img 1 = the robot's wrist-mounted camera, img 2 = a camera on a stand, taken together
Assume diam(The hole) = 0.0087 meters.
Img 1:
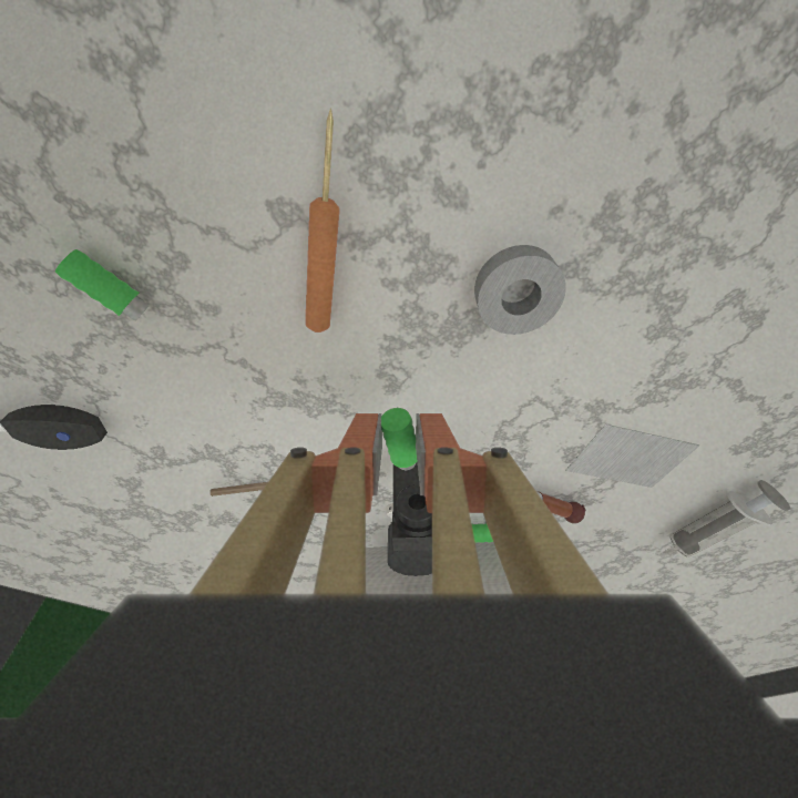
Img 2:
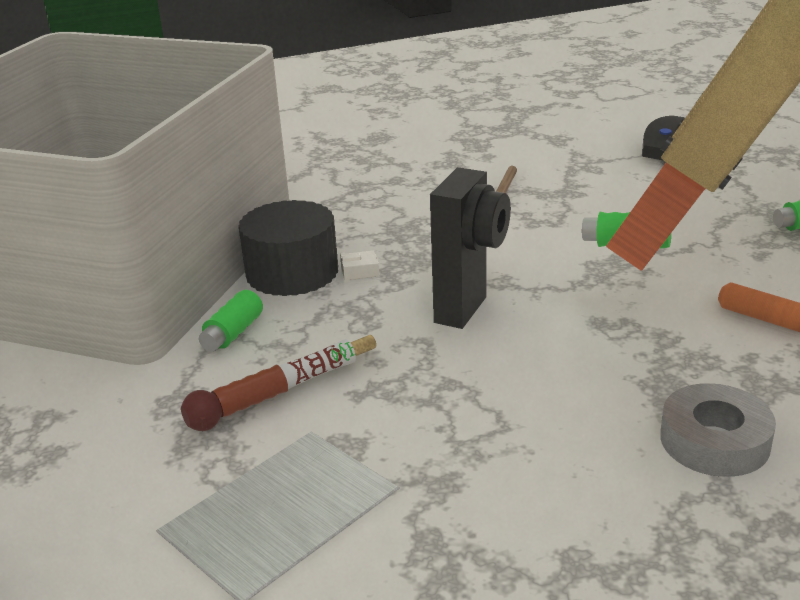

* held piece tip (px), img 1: [406, 462]
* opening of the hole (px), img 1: [417, 501]
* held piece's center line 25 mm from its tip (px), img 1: [397, 426]
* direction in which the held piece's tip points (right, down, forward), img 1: [0.16, 0.66, 0.73]
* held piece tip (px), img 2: [583, 229]
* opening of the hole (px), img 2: [501, 220]
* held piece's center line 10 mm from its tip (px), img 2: [612, 229]
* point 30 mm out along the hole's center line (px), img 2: [583, 234]
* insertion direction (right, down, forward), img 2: [-0.90, -0.19, 0.39]
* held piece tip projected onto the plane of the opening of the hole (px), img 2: [505, 215]
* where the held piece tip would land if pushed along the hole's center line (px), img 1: [408, 502]
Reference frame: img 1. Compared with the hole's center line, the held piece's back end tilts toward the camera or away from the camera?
toward
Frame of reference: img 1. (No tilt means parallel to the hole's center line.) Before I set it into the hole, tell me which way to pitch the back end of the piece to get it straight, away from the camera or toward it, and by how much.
Away from the camera by 6°
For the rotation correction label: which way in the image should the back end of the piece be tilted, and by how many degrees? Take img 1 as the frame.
Right, 6°
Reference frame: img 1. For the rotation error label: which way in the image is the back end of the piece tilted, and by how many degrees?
Left, 6°
